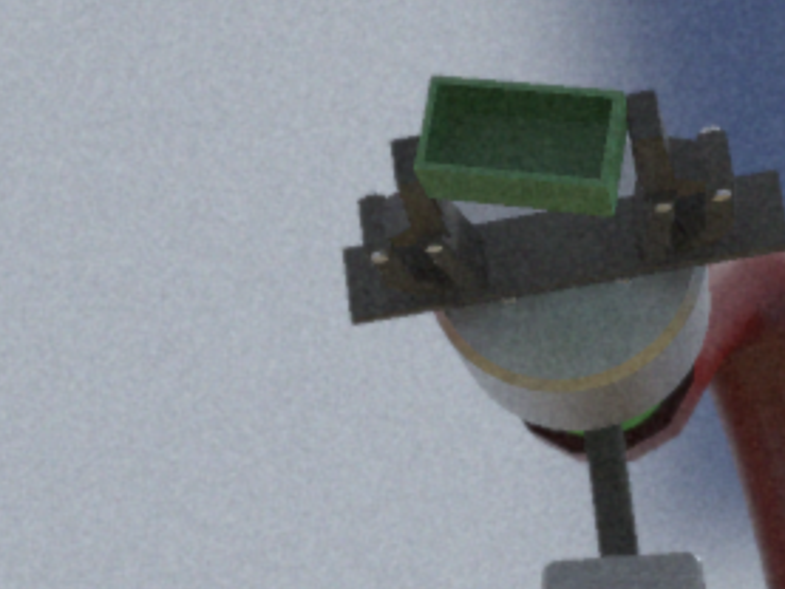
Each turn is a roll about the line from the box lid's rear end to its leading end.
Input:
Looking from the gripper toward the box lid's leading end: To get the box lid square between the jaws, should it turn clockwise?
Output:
yes

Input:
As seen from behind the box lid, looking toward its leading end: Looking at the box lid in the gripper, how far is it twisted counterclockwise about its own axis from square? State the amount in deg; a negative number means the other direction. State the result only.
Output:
17
